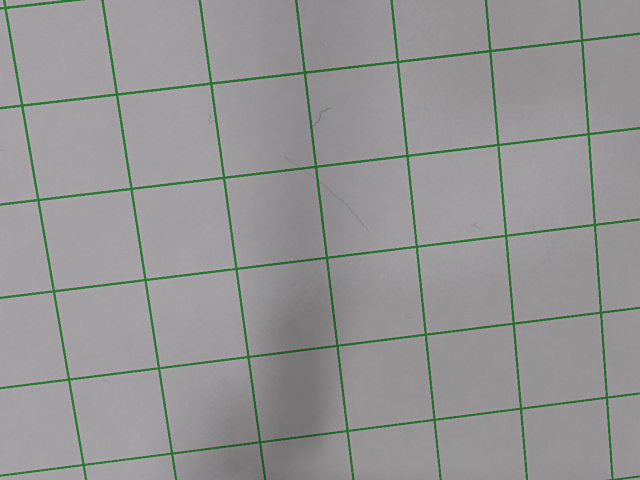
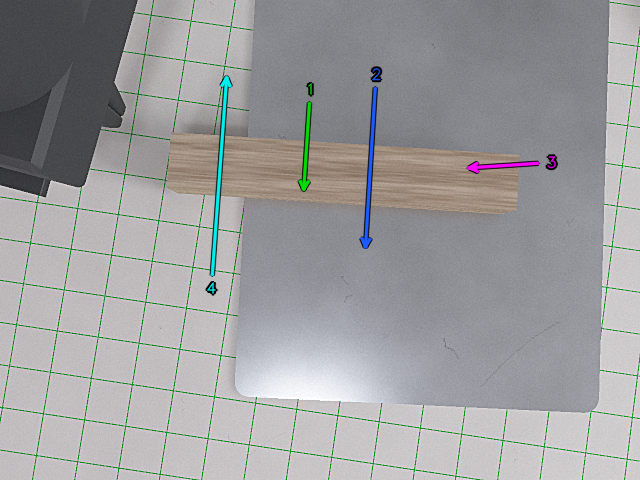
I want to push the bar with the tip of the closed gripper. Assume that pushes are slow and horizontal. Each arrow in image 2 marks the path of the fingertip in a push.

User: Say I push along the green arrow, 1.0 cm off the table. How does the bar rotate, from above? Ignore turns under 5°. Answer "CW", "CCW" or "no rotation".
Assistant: CCW
